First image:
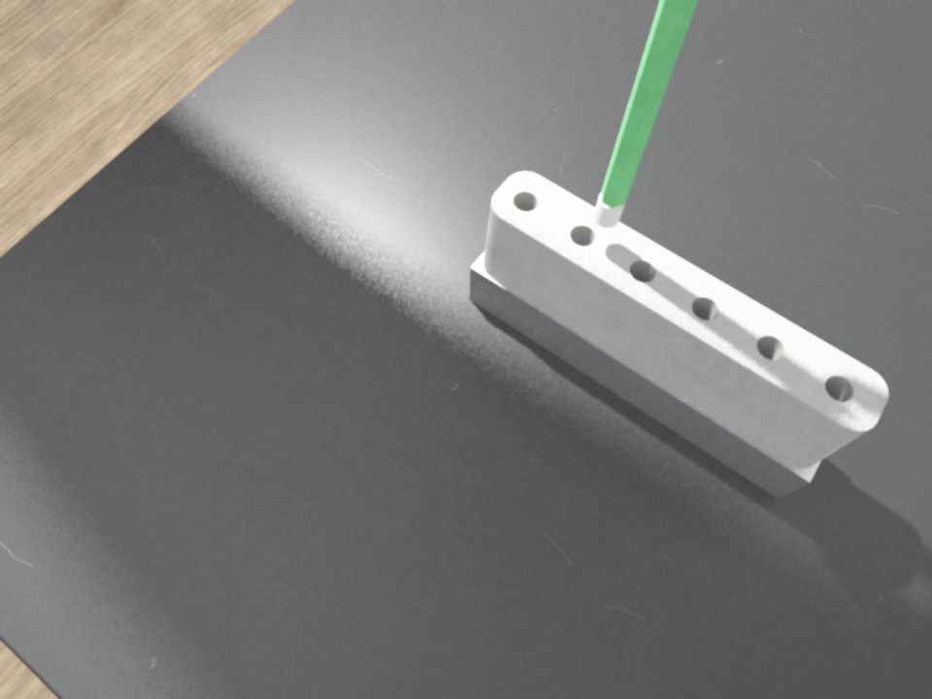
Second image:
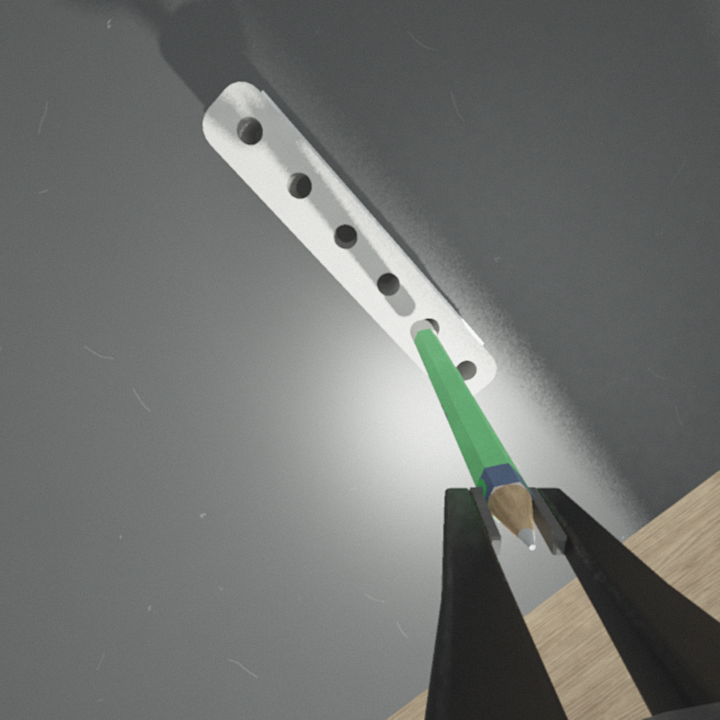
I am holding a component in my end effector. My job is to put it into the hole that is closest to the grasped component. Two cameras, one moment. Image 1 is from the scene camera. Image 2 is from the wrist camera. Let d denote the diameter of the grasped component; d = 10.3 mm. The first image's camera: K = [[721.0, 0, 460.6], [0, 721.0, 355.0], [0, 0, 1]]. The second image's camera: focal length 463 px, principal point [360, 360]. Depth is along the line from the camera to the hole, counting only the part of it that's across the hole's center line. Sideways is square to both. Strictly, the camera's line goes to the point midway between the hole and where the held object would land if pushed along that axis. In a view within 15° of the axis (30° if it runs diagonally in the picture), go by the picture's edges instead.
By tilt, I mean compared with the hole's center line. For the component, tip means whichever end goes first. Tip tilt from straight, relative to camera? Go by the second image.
2° toward the camera.
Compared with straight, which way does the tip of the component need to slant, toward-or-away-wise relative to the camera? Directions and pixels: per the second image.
Away from the camera
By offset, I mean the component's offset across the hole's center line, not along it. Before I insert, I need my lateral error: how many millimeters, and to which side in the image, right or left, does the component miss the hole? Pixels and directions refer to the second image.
3 mm, left
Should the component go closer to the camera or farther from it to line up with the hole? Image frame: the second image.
Farther
